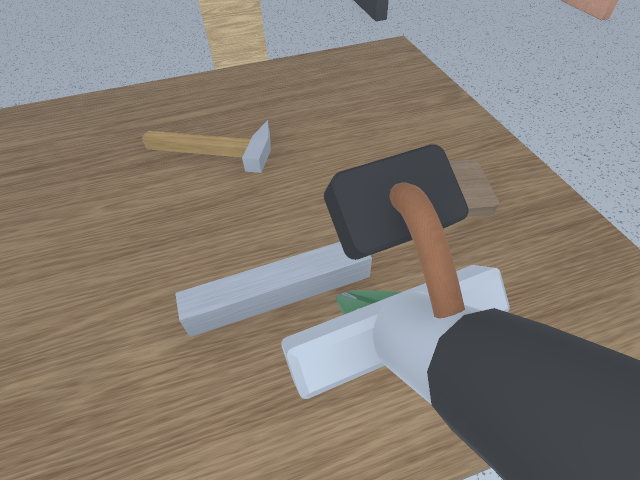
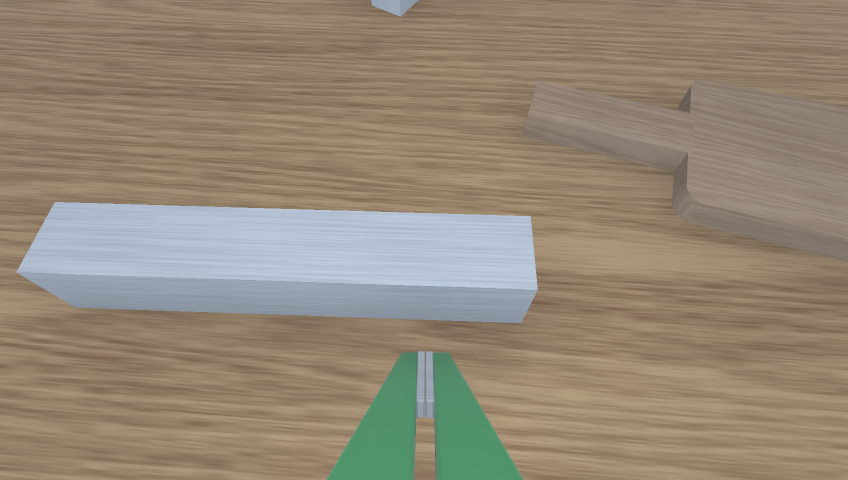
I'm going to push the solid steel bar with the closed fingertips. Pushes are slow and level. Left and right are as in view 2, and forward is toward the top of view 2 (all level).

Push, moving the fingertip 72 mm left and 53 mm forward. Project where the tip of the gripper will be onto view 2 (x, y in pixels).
(244, 227)

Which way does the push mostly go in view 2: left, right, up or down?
left

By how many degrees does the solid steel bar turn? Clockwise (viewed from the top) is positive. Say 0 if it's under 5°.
0
